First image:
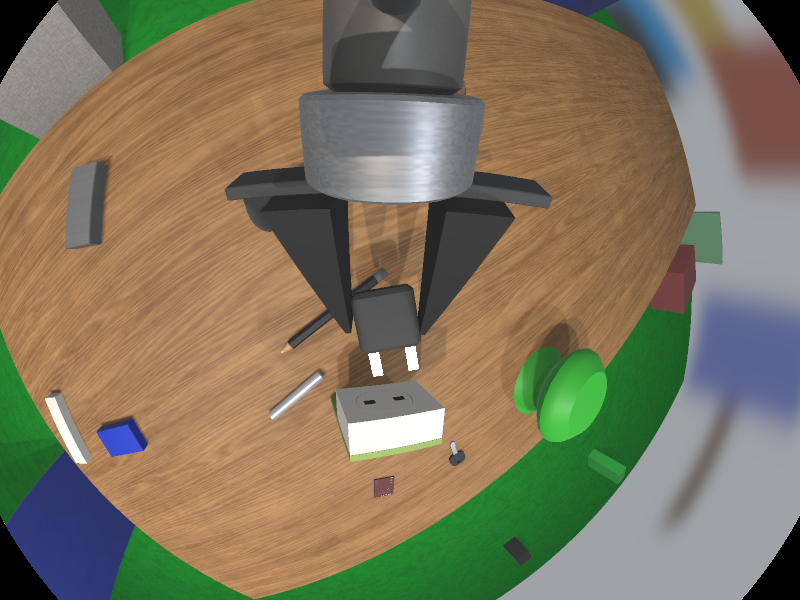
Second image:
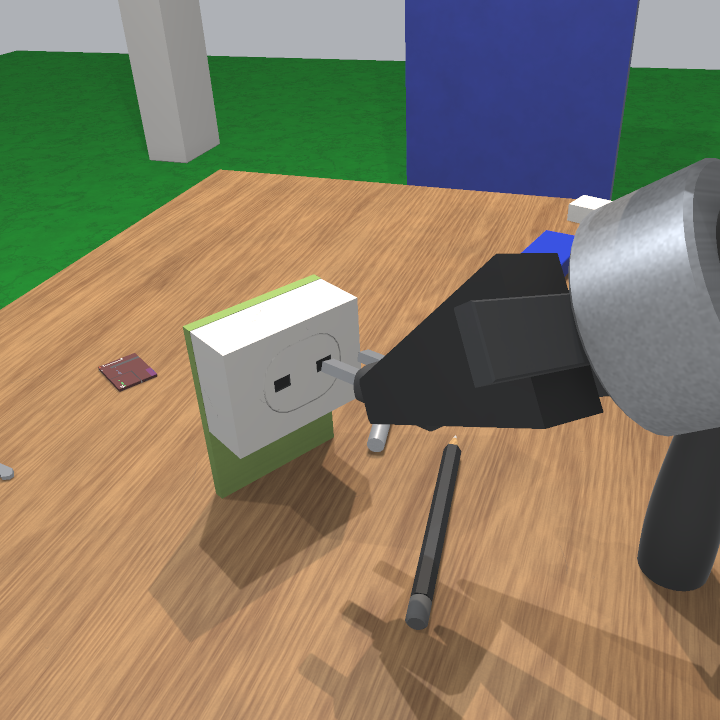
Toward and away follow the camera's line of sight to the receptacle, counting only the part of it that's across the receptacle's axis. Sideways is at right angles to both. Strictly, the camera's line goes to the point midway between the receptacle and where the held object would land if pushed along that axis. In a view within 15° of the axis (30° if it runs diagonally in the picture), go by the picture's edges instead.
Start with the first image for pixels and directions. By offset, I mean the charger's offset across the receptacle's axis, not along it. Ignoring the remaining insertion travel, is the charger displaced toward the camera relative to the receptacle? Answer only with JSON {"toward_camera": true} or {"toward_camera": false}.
{"toward_camera": true}
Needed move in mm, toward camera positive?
-20 mm
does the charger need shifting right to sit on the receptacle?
no
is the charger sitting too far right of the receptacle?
yes
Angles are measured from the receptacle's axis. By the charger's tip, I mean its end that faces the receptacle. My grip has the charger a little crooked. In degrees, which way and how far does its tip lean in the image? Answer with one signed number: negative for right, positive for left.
-11°
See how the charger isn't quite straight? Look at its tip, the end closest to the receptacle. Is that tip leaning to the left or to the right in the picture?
Right
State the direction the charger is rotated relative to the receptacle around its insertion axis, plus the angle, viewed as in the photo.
clockwise, 18°
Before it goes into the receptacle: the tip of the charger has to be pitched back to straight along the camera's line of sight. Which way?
Toward the lens
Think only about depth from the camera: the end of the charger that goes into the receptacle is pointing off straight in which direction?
Away from the camera
